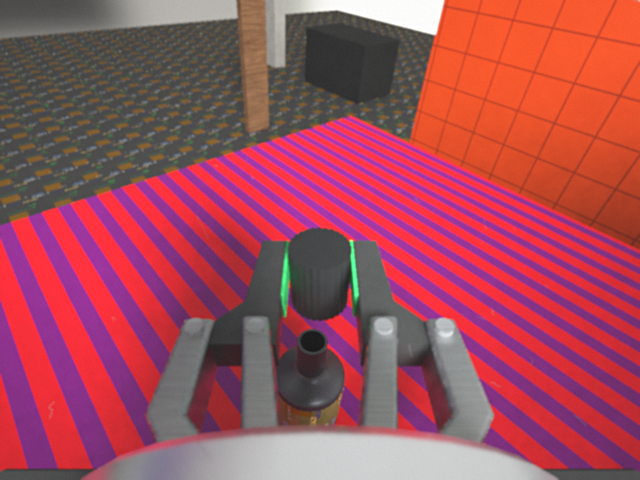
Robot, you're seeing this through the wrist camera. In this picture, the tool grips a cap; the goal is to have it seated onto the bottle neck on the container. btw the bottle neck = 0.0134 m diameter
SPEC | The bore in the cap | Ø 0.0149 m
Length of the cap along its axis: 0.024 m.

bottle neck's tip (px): (312, 341)
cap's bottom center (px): (319, 298)
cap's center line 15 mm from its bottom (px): (319, 267)
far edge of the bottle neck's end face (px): (313, 328)
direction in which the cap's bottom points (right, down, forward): [0.00, 0.75, 0.66]
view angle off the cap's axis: 40°
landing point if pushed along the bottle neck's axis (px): (314, 357)
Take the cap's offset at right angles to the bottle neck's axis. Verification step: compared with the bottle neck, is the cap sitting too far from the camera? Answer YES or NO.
NO
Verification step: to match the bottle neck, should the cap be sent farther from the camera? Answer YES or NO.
YES
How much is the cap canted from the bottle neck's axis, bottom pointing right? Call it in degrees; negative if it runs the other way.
+4
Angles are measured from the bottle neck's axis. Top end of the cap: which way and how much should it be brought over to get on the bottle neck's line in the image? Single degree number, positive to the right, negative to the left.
4°
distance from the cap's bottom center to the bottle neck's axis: 7.8 mm
